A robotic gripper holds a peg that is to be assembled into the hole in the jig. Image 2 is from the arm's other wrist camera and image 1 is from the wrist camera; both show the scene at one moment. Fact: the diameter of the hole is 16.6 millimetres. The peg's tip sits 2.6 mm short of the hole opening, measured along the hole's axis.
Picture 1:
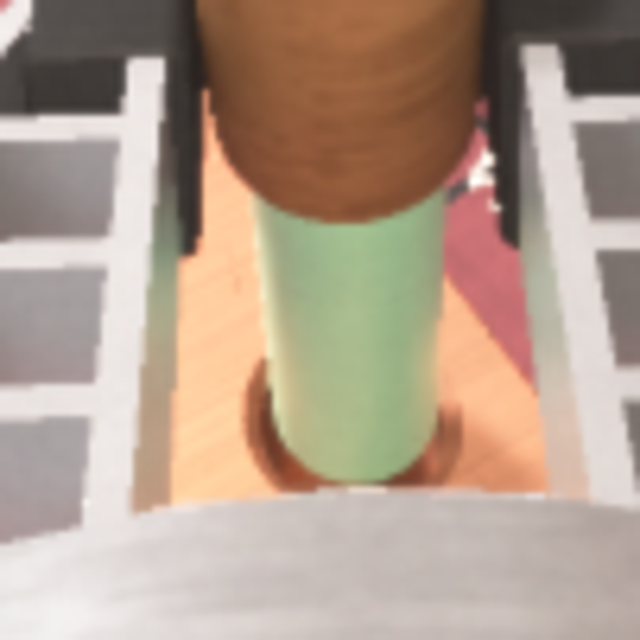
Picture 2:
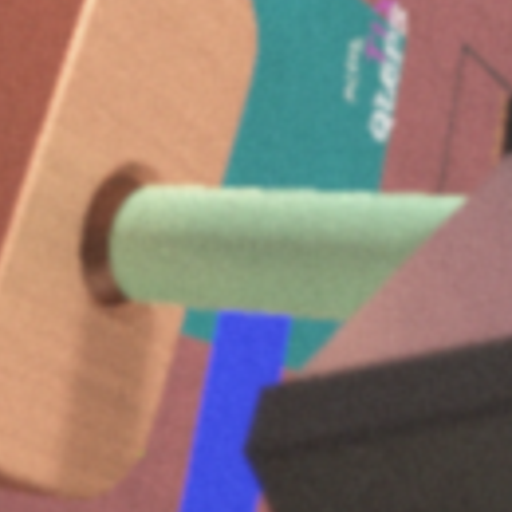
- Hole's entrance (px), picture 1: (353, 417)
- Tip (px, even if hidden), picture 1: (356, 407)
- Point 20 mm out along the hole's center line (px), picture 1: (374, 300)
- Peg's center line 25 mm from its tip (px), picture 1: (351, 287)
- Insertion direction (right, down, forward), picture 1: [-0.06, 0.67, 0.74]
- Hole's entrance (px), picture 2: (130, 241)
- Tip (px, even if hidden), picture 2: (146, 244)
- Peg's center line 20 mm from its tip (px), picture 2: (273, 252)
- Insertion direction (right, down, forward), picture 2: [-0.94, -0.04, 0.33]
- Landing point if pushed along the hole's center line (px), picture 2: (128, 243)
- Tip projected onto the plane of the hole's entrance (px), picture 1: (353, 421)
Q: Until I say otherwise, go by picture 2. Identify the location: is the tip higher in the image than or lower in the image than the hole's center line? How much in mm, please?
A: 0 mm
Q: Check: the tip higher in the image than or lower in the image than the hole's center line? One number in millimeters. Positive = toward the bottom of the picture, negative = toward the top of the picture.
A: 0
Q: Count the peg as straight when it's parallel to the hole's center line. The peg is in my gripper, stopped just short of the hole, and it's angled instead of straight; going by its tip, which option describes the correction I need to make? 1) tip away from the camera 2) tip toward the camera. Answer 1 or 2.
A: 2
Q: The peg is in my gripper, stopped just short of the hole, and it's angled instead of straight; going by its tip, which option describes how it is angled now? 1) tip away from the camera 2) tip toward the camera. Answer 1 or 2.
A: 1
